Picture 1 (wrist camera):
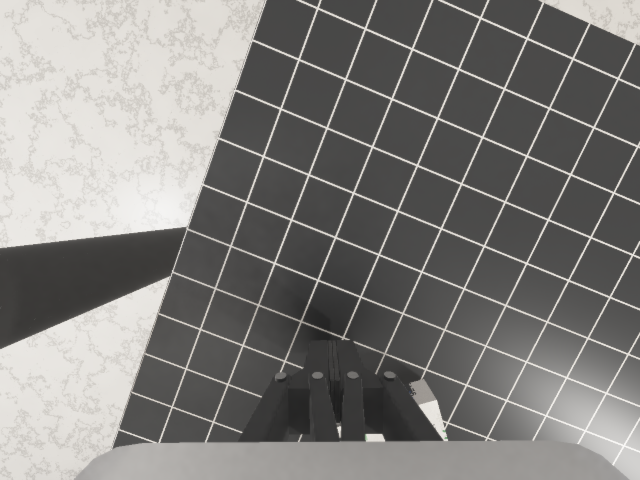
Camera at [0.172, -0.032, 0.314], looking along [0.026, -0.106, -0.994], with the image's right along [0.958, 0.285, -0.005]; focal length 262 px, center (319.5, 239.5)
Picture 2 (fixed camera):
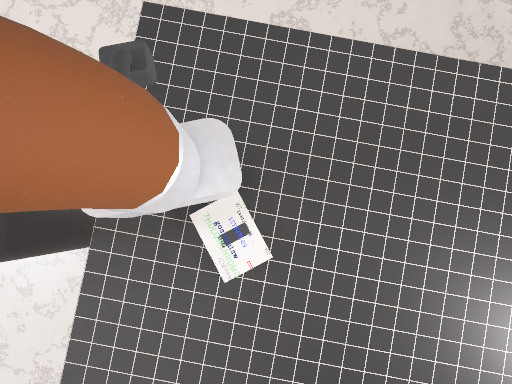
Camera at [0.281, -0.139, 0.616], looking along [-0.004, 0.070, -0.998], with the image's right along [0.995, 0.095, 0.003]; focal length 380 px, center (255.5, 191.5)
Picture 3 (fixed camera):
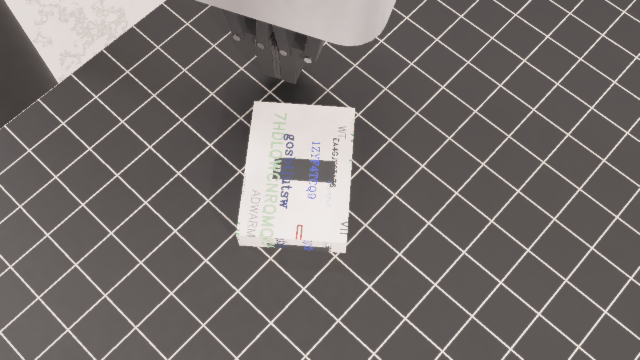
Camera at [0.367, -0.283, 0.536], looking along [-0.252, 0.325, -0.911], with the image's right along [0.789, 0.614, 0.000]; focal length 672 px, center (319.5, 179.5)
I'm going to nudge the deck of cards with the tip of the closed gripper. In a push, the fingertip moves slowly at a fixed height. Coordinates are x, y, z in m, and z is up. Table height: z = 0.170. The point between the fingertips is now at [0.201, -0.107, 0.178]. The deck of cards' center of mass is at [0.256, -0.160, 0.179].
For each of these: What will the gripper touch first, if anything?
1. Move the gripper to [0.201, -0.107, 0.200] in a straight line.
Nothing
